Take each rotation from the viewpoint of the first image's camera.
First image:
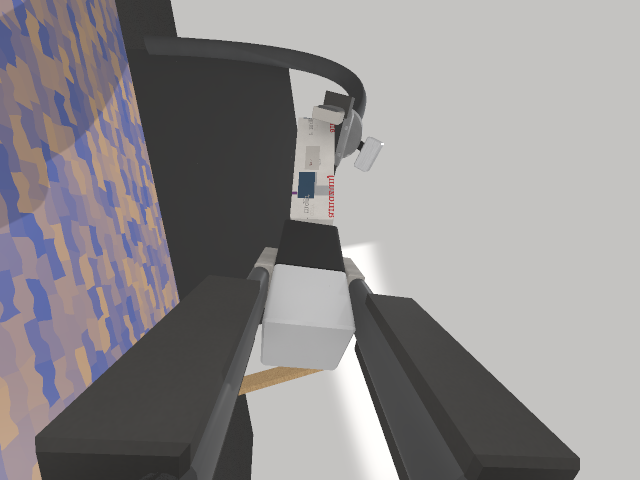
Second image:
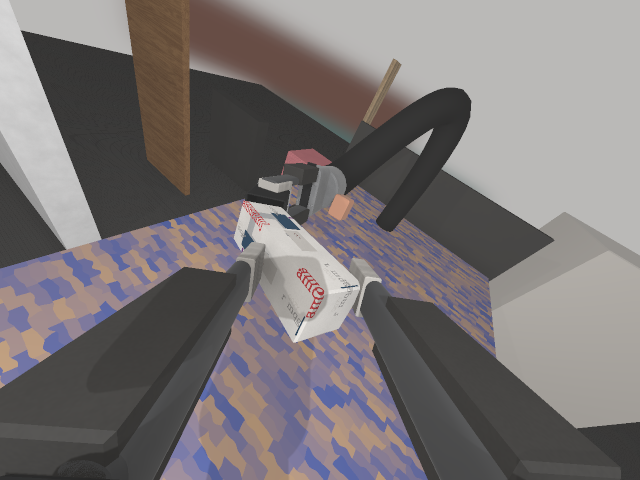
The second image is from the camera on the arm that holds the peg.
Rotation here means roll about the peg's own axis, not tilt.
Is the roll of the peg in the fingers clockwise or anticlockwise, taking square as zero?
anticlockwise

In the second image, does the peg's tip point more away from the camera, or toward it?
away

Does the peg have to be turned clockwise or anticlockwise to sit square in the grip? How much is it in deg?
clockwise, 13 degrees
